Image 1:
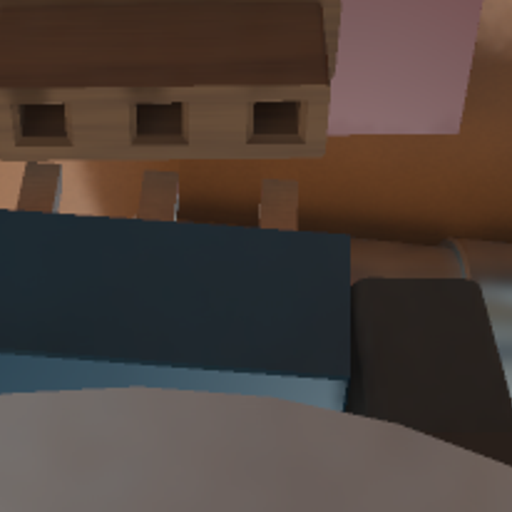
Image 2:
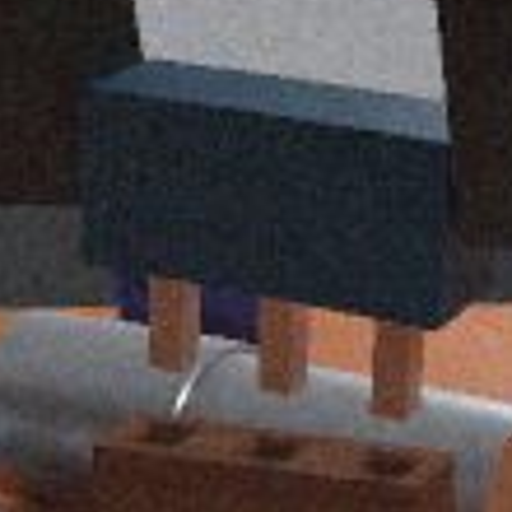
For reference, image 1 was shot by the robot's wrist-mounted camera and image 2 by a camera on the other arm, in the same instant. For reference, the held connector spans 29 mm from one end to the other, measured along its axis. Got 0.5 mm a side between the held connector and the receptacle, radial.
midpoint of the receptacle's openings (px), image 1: (159, 124)
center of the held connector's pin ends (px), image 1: (161, 184)
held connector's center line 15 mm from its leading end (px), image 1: (148, 291)
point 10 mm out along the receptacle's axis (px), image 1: (159, 195)
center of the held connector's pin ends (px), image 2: (282, 386)
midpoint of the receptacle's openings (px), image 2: (270, 447)
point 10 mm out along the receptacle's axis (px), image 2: (267, 349)
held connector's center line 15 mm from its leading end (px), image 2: (285, 241)
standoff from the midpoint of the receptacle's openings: 5.2 mm
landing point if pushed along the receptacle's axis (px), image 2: (283, 436)
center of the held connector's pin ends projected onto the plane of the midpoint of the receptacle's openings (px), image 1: (161, 147)
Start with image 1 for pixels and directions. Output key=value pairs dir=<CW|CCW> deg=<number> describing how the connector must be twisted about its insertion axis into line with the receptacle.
dir=CCW deg=1.9
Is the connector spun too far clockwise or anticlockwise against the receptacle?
clockwise
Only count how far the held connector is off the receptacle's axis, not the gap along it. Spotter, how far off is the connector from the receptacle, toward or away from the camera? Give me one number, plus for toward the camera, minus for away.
-3.4 mm
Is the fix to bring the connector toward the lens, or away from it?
Toward the lens, 3.4 mm.
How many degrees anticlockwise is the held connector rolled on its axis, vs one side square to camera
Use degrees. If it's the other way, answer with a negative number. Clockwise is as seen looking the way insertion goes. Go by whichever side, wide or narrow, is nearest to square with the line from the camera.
4.0
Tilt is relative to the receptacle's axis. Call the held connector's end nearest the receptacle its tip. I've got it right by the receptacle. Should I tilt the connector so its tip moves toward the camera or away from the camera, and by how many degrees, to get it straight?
Tip toward the camera, 3.9°
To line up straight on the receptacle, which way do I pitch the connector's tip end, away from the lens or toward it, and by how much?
Toward the lens, 3.9°
